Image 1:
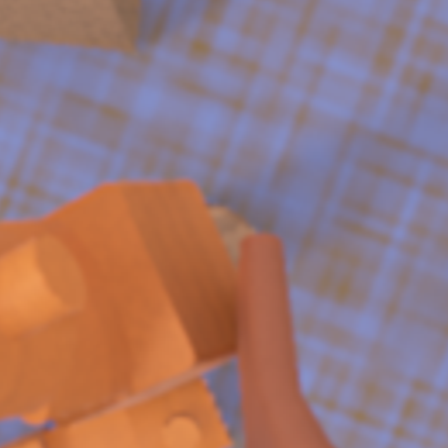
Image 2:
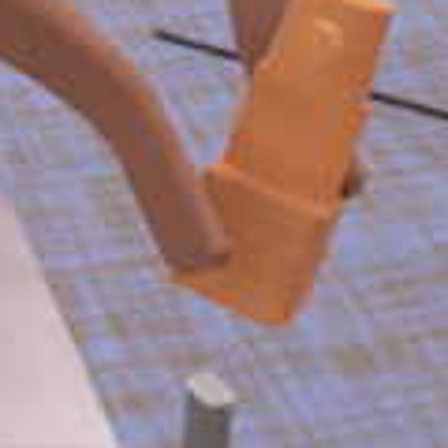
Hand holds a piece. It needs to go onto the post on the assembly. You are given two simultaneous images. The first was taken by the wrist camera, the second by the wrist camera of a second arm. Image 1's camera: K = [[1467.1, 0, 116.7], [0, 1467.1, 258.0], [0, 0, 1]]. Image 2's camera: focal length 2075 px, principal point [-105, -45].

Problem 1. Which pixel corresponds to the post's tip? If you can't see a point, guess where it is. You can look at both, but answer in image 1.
[207, 280]

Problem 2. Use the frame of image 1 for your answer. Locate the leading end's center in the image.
[167, 290]

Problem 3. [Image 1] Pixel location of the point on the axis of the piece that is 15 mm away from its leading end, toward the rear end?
[90, 305]

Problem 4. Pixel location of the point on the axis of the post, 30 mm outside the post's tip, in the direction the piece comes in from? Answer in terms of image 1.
[208, 299]

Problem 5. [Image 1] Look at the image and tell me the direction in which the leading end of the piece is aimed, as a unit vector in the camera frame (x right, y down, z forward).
[0.44, -0.06, 0.90]

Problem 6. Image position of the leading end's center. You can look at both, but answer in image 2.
[236, 292]

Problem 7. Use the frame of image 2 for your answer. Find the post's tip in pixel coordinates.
[210, 383]

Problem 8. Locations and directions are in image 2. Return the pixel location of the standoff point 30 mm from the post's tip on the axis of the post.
[225, 197]

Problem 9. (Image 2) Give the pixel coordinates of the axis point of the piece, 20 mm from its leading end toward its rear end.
[288, 153]

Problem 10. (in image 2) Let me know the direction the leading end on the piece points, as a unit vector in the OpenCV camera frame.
[-0.29, 0.92, 0.25]

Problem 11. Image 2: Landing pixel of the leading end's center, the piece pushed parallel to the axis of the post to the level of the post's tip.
[230, 371]

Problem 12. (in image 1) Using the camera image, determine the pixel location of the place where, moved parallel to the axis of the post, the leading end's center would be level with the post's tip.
[170, 282]

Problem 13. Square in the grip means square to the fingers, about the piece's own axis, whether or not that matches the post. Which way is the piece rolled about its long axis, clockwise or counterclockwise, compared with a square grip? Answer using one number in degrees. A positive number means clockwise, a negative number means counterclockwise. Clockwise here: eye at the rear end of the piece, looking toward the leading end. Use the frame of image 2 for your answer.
-27

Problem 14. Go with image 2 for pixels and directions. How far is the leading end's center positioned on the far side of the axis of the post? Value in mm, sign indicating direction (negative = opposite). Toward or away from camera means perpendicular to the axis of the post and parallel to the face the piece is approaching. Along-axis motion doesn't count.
2.7

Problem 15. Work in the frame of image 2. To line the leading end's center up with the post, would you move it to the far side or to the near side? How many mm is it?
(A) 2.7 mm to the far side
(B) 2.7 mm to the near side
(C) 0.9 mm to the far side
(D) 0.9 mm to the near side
B

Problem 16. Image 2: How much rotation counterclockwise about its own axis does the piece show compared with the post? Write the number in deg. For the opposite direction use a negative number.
30

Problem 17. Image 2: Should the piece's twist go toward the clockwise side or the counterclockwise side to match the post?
clockwise

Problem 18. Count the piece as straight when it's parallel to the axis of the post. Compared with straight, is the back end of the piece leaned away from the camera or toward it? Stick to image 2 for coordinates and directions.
Away from the camera

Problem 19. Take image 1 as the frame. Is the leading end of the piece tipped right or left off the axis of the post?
right

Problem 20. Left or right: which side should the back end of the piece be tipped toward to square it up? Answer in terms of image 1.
Right
